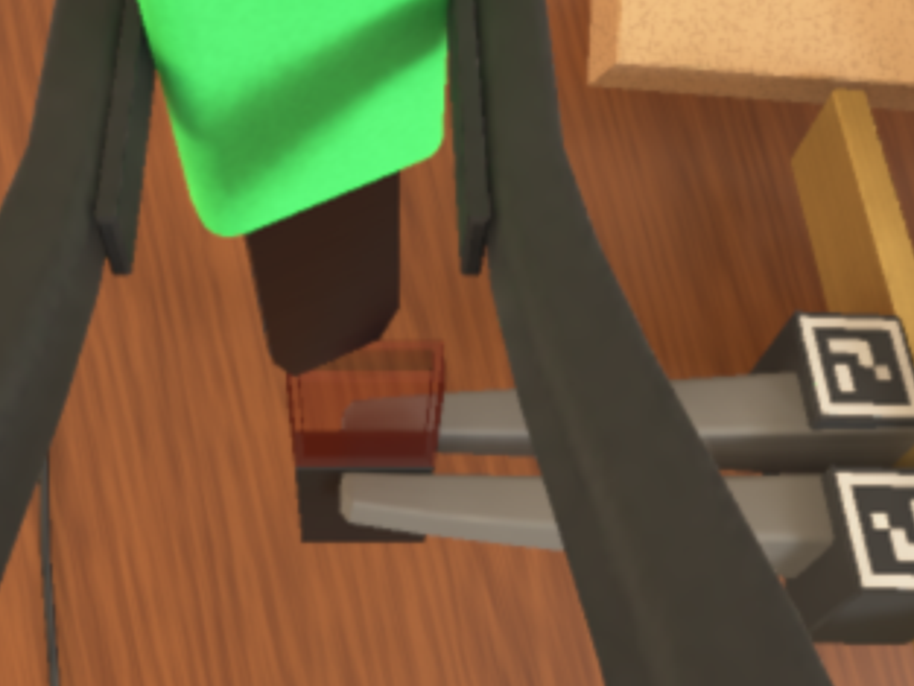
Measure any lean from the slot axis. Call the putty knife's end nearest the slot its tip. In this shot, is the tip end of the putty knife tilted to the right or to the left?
It's tilted to the right.

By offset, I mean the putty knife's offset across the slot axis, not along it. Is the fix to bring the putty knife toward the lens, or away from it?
Away from the lens, 1 mm.

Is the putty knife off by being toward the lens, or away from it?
Toward the lens, 1 mm.

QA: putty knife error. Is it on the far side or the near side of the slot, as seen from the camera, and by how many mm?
Near side, 1 mm

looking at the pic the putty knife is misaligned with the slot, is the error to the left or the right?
to the left

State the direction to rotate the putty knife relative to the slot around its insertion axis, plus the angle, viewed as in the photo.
clockwise, 24°

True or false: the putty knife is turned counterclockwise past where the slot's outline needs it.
True

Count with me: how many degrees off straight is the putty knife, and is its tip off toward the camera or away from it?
3 degrees, away from the camera.
